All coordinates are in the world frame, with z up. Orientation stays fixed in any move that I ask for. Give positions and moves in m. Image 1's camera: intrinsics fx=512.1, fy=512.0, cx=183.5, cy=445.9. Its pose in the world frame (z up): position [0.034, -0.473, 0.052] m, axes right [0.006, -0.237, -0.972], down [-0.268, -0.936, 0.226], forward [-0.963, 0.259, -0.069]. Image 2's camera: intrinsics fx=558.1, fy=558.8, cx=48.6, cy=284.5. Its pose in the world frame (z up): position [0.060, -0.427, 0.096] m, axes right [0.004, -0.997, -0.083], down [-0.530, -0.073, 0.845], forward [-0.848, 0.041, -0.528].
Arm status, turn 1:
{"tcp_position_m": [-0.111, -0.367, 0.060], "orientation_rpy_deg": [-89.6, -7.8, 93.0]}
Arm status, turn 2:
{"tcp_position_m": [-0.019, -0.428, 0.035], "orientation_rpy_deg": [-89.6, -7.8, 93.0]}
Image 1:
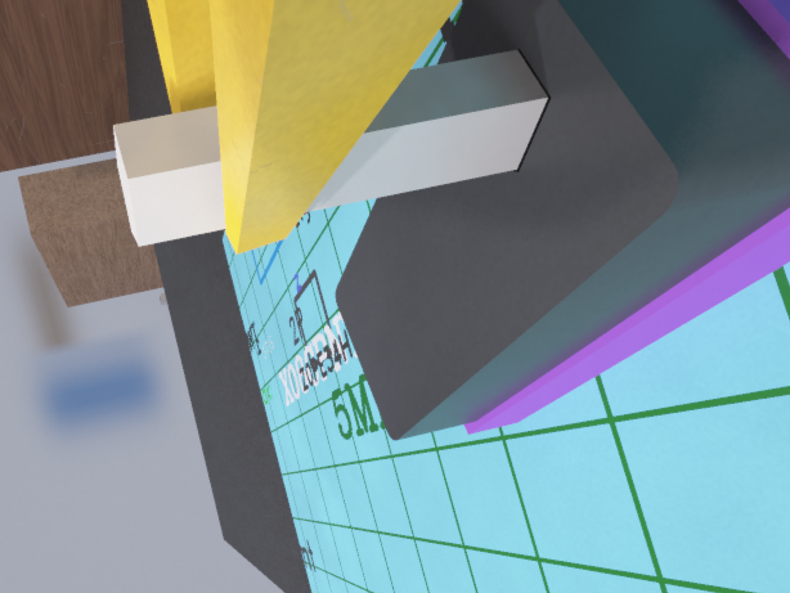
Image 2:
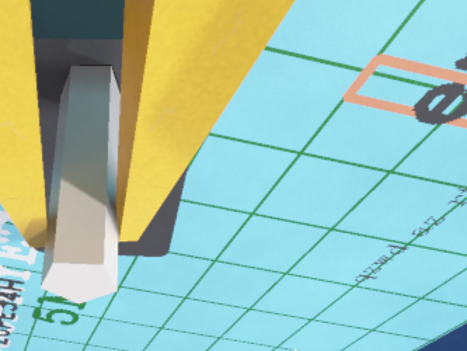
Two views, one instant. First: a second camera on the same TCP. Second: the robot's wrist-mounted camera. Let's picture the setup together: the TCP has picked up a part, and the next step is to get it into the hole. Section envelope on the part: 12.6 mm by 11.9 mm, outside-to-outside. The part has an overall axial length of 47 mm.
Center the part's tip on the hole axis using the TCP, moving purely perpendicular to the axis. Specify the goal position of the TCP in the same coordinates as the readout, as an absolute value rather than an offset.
[-0.019, -0.428, 0.035]
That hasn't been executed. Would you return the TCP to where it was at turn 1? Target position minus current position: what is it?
[-0.092, 0.061, 0.025]
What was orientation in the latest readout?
[-89.6, -7.8, 93.0]
